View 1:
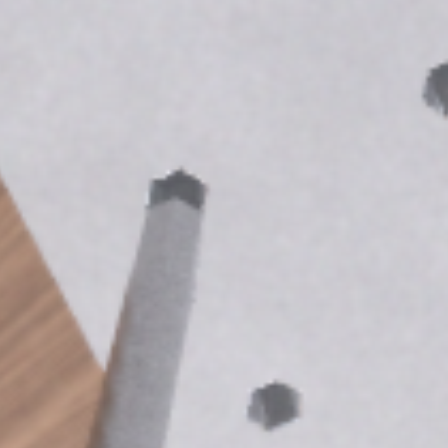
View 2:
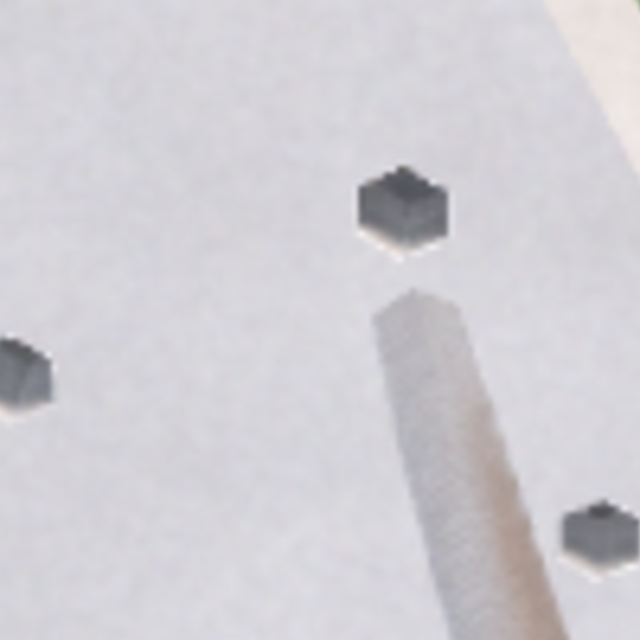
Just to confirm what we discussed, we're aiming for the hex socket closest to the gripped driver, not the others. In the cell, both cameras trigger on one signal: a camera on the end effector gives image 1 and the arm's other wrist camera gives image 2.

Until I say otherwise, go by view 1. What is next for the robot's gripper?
Tilt the gripped driver's back end 11.9° right and 2.7° away from the camera, pivoting on its tip. Roll it 6.9° clockwise, as seen from its back end. Shift the gripped driver 0.6 mm right and 2.7 mm away from the camera. Then push it straight in.
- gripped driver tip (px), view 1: [175, 223]
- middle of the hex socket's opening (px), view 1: [177, 198]
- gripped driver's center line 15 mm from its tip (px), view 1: [154, 317]
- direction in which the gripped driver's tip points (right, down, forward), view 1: [0.13, -0.55, 0.82]
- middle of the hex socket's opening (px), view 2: [403, 213]
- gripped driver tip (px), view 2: [416, 328]
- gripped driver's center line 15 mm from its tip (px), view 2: [458, 470]
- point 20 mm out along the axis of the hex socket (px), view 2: [375, 395]
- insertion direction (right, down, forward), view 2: [-0.08, -0.56, 0.82]
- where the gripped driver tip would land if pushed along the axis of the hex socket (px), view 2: [426, 251]
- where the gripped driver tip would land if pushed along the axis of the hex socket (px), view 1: [165, 173]
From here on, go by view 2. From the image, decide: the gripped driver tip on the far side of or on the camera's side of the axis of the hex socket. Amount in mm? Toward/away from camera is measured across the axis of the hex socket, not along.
2.3 mm to the far side
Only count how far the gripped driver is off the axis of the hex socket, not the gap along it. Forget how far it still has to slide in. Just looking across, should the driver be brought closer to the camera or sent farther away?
closer
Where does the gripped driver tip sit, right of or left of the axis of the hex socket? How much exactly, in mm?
1.6 mm right
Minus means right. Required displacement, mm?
1.6 mm
